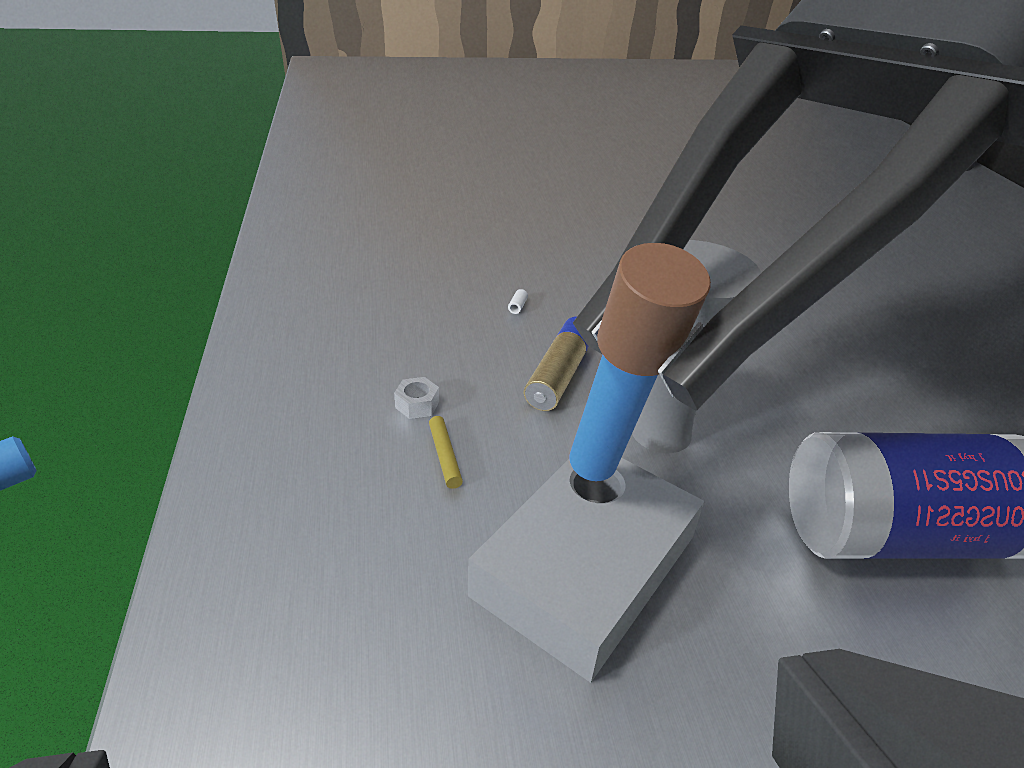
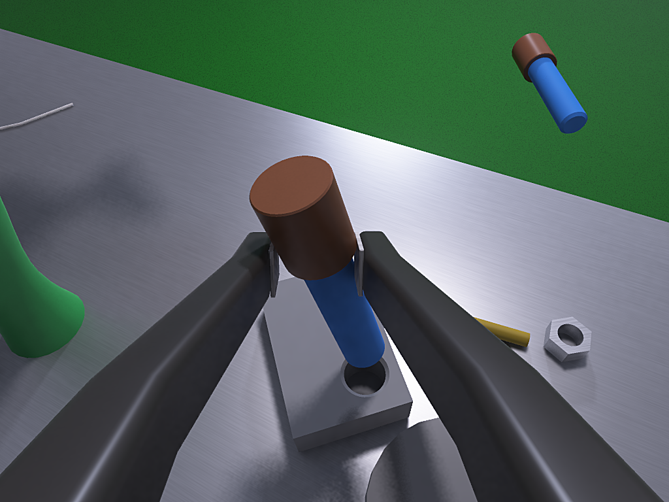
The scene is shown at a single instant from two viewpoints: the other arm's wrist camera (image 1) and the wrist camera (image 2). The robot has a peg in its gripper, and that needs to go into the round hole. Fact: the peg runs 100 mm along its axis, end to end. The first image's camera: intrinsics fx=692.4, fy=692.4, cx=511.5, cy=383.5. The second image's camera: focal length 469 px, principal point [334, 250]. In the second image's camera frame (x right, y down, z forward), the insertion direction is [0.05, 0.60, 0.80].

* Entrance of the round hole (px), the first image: [597, 482]
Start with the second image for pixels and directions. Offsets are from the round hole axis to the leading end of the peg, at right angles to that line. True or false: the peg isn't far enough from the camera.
False
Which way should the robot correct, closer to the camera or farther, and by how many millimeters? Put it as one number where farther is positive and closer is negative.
-4.9 mm
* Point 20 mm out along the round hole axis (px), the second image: [364, 354]
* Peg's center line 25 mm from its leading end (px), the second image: [351, 320]
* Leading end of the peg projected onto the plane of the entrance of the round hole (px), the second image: [364, 362]
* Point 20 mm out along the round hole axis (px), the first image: [603, 446]
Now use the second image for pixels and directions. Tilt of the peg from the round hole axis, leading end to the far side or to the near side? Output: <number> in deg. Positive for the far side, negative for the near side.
-4
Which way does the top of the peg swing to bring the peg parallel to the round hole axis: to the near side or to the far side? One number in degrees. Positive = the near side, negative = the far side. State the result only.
4
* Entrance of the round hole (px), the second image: [364, 373]
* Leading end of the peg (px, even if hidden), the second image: [364, 350]
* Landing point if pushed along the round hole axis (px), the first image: [588, 487]
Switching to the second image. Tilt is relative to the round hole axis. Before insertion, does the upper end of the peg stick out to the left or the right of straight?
left
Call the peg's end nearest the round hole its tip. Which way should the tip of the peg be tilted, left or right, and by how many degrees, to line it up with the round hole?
Left, 13 degrees
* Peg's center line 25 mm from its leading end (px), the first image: [606, 426]
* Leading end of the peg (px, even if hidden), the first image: [592, 462]
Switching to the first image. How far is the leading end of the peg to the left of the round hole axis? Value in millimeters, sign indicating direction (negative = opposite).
3.3
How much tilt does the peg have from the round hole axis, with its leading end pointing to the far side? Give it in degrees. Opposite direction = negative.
12
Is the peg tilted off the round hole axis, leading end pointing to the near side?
No
